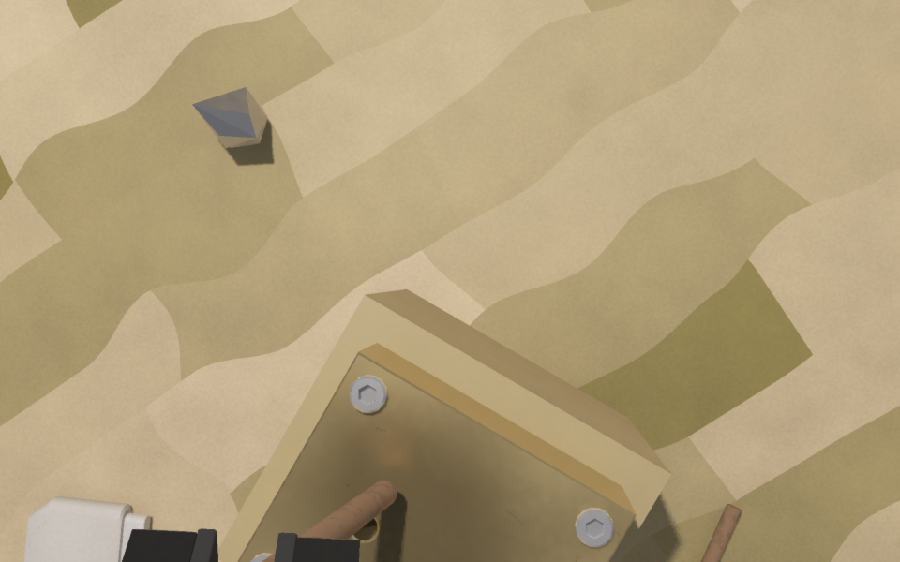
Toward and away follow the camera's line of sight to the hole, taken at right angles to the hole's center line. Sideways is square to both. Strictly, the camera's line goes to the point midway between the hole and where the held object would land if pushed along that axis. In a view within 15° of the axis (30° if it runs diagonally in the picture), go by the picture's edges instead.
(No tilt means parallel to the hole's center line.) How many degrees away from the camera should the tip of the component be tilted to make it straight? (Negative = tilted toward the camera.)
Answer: 5°

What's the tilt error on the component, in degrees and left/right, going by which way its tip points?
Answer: 8° right

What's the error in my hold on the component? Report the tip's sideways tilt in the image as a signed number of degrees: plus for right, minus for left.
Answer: 8°

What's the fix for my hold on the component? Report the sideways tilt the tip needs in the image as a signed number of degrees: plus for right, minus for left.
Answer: -8°

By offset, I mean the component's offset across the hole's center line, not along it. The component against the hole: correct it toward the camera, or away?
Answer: away

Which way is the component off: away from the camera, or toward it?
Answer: toward
